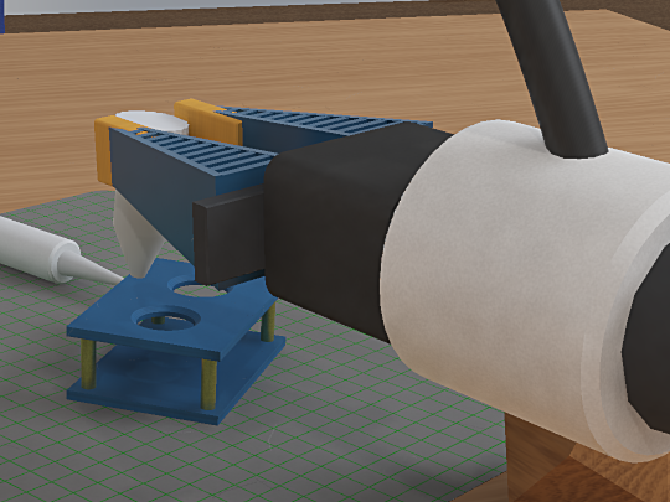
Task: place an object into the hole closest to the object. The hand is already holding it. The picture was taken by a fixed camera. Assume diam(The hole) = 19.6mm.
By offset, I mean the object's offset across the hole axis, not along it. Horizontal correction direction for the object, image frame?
right
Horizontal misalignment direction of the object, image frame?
left
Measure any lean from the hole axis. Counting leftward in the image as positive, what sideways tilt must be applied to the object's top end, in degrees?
4.1°
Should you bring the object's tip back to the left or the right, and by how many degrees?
The right, 4.1°
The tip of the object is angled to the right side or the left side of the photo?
It is angled to the left side.
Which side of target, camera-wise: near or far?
Near.
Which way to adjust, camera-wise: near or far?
Far.
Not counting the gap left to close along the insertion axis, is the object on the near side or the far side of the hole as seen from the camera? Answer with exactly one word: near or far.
near
